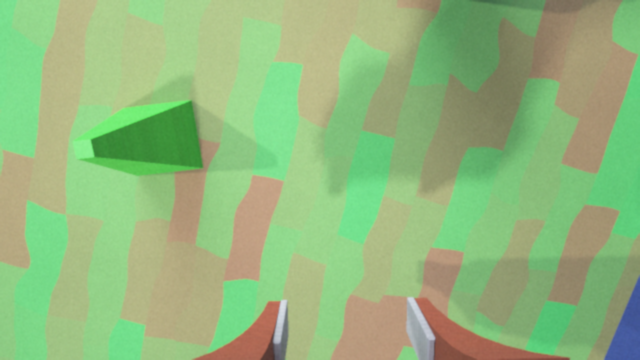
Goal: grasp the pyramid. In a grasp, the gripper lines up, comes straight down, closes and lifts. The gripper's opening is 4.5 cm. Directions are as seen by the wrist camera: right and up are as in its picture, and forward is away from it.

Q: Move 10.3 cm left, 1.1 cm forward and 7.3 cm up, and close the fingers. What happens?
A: It's held firmly, and lifts cleanly.

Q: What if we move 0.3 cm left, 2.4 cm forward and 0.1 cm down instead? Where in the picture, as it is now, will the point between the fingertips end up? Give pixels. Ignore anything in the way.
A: [336, 296]

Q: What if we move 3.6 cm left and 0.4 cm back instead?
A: [250, 319]

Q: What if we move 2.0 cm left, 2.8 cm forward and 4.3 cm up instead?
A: [299, 199]
